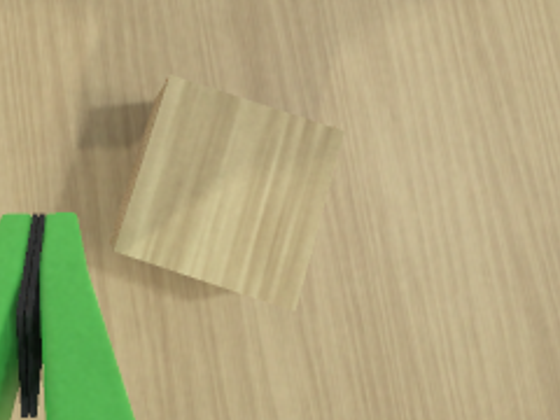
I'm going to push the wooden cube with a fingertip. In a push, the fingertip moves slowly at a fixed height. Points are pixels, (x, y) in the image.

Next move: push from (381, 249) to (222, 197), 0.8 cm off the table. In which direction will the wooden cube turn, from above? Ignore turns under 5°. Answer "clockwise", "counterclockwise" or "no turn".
no turn
